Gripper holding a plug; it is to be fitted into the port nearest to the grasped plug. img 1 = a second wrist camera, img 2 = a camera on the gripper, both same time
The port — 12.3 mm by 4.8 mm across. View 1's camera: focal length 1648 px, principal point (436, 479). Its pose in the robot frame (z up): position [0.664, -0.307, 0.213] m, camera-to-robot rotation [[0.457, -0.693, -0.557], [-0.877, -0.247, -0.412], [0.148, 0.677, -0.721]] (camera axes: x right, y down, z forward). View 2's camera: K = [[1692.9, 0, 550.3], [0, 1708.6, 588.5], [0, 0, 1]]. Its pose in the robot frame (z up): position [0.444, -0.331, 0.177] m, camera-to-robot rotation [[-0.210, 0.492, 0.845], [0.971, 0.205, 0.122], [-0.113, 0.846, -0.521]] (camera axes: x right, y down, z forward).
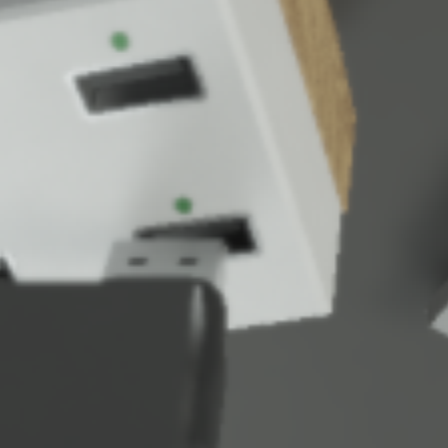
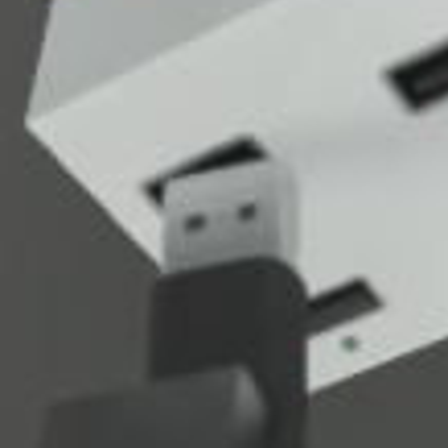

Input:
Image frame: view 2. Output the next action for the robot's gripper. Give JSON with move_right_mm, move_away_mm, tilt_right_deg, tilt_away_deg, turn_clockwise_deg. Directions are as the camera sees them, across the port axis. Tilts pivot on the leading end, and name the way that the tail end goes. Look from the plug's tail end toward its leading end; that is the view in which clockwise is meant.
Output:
{"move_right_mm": -2.2, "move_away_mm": 1.9, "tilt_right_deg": -4, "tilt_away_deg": -10, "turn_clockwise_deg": -12}

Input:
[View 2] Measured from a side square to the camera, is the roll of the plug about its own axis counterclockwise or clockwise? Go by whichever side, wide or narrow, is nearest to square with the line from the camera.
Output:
counterclockwise
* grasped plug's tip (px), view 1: (170, 257)
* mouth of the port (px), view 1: (198, 242)
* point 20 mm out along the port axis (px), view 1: (175, 362)
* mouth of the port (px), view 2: (209, 180)
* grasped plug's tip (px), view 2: (233, 182)
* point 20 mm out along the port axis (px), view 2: (191, 330)
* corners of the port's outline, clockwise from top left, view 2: (142, 187), (247, 138), (276, 173), (173, 220)
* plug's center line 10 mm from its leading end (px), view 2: (230, 269)
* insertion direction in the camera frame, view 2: [-0.04, -0.81, 0.59]
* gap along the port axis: 1.9 mm
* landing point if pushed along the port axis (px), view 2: (234, 169)
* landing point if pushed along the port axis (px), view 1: (172, 246)
